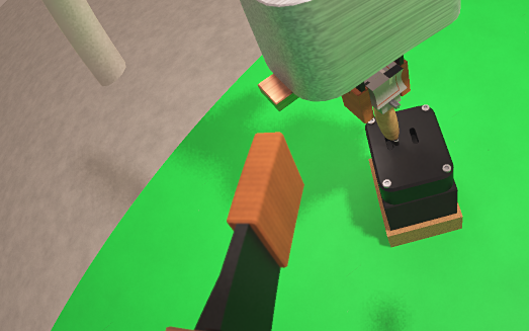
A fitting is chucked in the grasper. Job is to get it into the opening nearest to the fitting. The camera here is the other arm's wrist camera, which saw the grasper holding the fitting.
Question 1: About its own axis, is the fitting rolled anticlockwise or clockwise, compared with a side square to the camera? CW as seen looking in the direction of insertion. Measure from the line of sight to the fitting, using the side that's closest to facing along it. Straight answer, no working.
Anticlockwise
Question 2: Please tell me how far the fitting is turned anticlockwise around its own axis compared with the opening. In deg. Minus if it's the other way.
+29
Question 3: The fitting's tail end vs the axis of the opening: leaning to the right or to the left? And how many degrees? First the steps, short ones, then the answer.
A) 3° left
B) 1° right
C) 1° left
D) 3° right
Lower end at (392, 140)
50 mm back along its center line: (378, 90)
If it were straight, that would be at (383, 90)
The difference has a component of 4.7 px to the left
At about 1.74 px/mm, that's 4.7 / 1.74 = 2.7 mm
Its tail end leans asin(2.7 / 50) = 3° that way, so its lower end points to the right
Final answer: A
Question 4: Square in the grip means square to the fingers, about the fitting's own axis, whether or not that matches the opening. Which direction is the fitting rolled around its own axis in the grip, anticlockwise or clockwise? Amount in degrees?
0°
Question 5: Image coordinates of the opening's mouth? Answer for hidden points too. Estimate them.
(389, 141)
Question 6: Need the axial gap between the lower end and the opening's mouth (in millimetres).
0.4 mm
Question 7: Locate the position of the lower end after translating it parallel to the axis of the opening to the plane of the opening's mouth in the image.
(392, 140)
